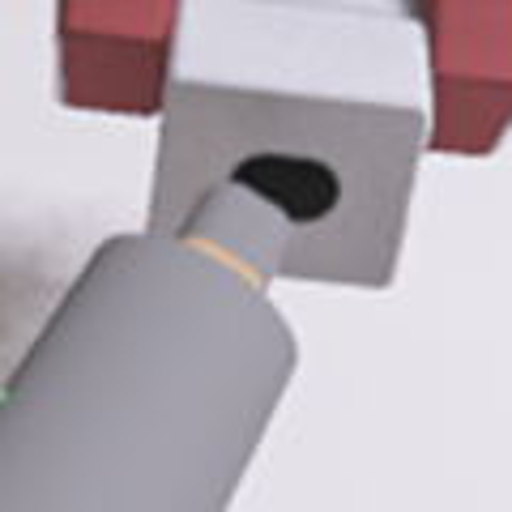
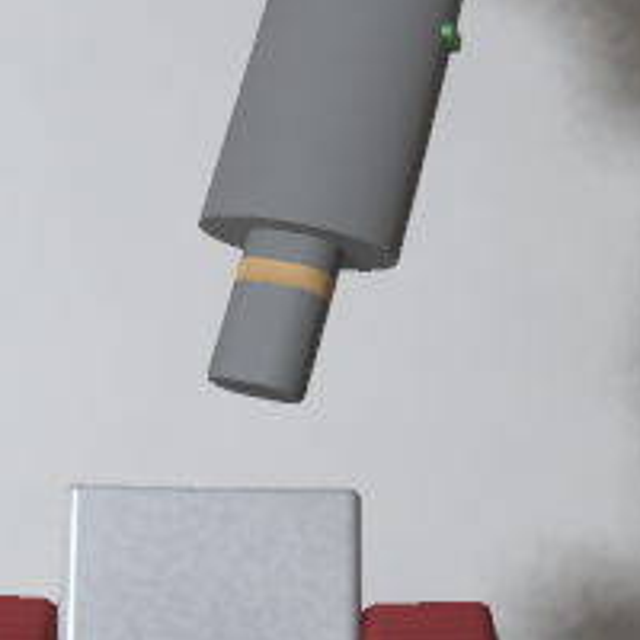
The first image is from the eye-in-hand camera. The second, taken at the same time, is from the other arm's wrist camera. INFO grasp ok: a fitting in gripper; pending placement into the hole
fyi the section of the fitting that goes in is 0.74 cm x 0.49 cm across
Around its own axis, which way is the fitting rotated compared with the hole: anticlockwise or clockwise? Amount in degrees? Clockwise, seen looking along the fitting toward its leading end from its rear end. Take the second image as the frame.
21 deg clockwise
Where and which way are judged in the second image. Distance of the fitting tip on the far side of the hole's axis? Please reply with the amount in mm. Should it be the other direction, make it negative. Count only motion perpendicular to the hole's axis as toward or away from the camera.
-2.1
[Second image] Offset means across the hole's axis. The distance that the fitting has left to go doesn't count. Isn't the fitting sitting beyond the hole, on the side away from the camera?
No
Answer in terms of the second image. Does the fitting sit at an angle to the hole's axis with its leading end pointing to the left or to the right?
Left
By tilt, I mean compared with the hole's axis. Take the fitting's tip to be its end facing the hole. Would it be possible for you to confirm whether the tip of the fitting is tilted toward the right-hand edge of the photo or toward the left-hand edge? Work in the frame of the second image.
It is tilted toward the left-hand edge.
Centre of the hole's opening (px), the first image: (284, 188)
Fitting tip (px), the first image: (246, 219)
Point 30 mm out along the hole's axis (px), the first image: (273, 450)
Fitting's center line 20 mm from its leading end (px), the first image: (153, 384)
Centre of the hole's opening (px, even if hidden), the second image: (211, 500)
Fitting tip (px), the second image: (254, 390)
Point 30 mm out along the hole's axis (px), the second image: (218, 112)
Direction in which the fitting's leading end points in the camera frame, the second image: [-0.27, 0.85, -0.45]
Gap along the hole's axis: 7.8 mm
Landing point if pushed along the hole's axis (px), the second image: (253, 498)
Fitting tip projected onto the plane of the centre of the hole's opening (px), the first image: (249, 160)
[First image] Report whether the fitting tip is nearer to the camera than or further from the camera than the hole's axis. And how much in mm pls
2.4 mm nearer
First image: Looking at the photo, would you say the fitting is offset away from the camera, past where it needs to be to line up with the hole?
No
